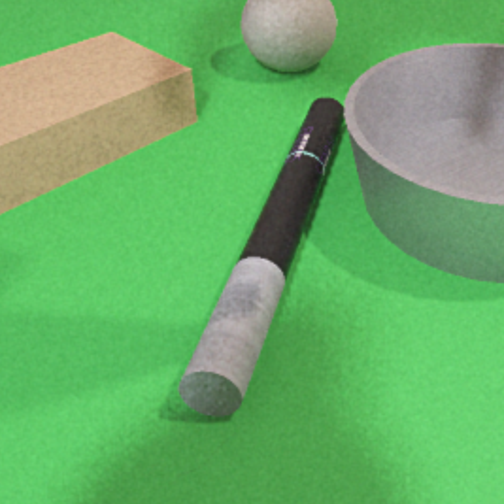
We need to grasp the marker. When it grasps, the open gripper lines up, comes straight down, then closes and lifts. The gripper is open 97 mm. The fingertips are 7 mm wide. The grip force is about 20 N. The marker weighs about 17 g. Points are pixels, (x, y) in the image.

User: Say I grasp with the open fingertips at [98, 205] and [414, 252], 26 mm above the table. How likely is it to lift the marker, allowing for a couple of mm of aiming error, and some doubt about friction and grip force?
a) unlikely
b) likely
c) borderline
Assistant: a
